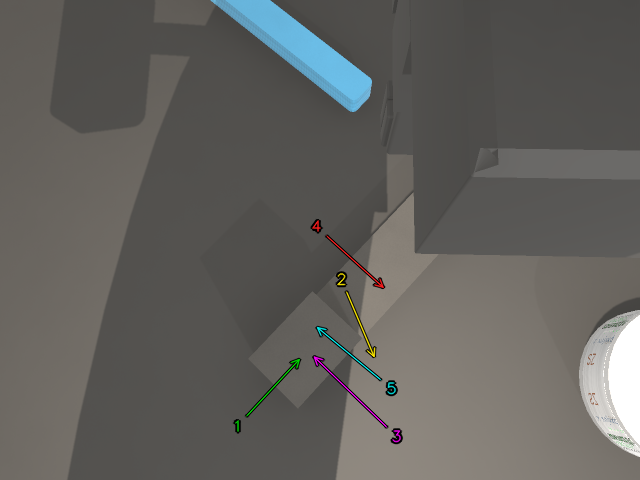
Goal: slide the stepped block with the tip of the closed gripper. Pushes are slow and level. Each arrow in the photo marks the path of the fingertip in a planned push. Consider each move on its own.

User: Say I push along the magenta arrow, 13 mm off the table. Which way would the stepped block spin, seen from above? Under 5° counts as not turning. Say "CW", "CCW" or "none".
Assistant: CW

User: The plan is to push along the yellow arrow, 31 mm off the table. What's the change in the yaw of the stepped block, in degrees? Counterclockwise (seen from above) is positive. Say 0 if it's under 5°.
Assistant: 0

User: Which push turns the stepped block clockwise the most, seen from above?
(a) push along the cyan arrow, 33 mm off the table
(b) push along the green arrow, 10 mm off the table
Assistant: (a)
